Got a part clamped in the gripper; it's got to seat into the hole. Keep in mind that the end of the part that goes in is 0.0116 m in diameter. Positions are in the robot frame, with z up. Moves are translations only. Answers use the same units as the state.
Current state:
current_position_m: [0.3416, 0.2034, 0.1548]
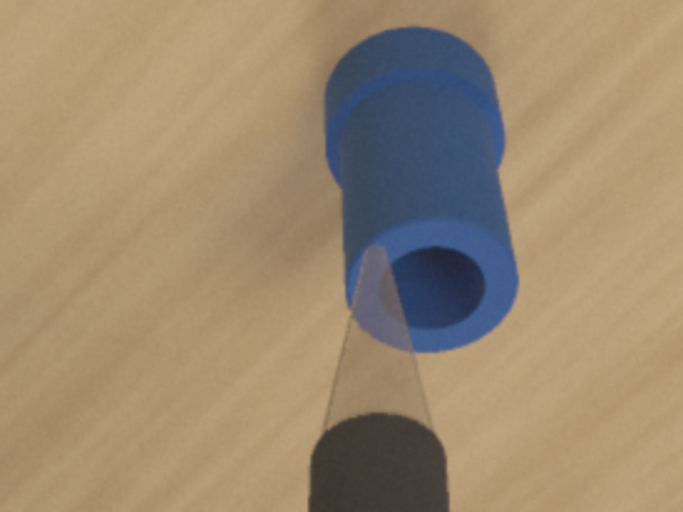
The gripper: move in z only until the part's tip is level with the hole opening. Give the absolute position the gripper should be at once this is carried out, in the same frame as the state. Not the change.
[0.3416, 0.2034, 0.1441]
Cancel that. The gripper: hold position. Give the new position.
[0.3416, 0.2034, 0.1548]
